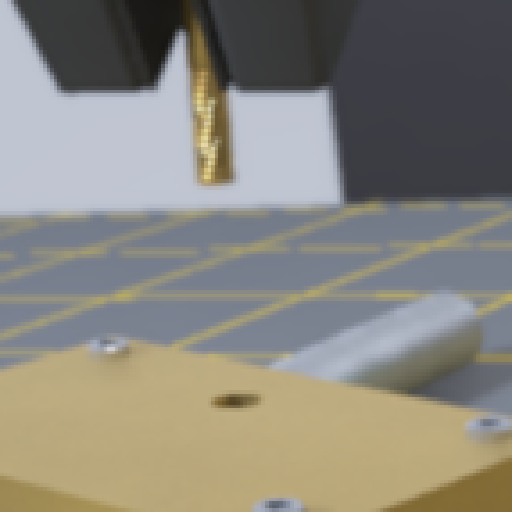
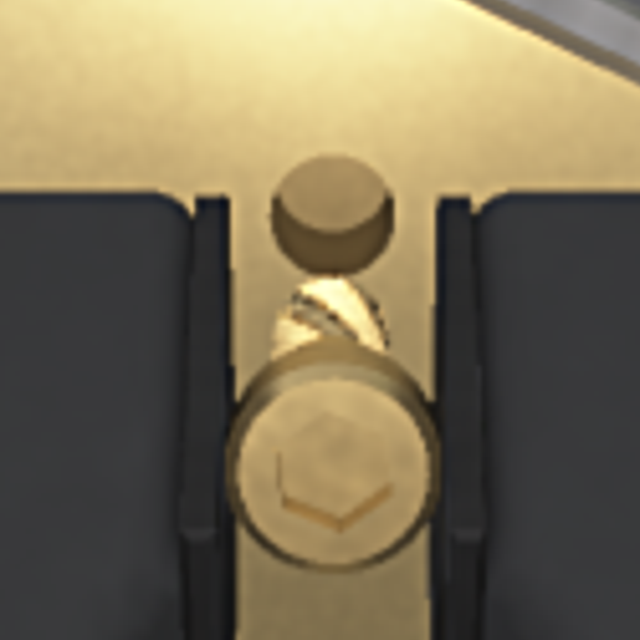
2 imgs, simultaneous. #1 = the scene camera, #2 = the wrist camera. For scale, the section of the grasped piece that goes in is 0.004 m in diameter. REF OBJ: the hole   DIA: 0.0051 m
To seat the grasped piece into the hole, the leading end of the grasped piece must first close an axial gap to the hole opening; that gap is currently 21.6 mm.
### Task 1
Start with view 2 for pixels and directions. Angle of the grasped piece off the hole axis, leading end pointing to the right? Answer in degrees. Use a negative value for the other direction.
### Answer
-0.2
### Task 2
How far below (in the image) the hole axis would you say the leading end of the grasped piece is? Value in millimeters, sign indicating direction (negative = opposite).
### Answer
0.9
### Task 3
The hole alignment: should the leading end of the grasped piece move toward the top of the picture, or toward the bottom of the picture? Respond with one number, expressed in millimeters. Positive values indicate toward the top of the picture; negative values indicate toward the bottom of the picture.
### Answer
0.9
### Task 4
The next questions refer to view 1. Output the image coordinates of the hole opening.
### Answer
(237, 400)
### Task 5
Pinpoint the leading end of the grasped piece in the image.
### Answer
(215, 182)
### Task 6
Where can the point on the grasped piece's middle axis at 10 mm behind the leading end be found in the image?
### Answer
(207, 74)
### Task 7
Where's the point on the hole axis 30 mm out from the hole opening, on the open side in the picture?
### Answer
(213, 90)
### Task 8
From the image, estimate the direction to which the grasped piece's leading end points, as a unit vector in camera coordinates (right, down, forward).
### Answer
[0.05, 0.93, 0.37]
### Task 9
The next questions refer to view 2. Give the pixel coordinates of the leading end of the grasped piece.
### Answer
(331, 333)
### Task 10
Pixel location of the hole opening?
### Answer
(332, 216)
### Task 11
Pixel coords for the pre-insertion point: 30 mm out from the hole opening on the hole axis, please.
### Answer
(333, 351)
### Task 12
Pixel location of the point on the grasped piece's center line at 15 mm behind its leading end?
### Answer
(332, 421)
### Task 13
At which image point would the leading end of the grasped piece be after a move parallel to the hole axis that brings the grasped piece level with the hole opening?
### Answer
(330, 239)
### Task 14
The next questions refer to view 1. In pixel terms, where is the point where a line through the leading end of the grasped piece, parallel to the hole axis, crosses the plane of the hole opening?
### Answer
(233, 403)
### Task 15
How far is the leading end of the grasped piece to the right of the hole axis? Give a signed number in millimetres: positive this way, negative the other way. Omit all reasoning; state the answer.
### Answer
-0.4
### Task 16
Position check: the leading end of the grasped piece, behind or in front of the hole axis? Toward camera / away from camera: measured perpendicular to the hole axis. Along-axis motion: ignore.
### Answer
in front
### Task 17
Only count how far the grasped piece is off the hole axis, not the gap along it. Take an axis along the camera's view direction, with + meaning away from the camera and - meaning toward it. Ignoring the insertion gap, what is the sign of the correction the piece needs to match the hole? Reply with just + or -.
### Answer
+
